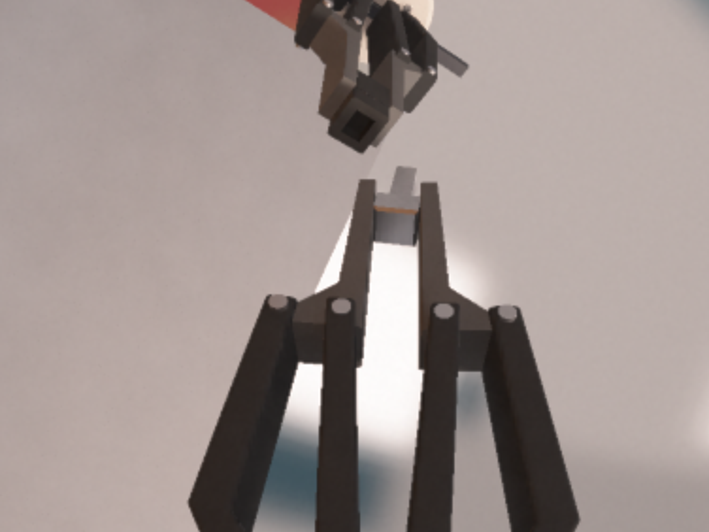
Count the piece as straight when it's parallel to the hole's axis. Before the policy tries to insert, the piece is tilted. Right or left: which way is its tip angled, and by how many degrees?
Right, 8 degrees

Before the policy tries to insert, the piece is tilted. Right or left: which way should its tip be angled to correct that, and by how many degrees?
Left, 8 degrees

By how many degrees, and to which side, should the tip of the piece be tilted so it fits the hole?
8° to the left

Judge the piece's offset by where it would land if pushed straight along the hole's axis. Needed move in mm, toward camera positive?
14 mm

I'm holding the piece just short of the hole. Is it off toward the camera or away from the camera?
It's off away from the camera.

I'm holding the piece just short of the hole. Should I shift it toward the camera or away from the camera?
I should shift it toward the camera.

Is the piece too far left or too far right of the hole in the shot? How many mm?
Right, 17 mm

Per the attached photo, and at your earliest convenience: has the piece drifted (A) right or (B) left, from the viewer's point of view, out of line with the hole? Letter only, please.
A

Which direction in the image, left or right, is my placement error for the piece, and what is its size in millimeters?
Right, 17 mm

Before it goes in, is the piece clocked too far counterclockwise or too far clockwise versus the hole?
counterclockwise

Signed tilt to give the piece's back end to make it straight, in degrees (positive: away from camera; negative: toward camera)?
+5°
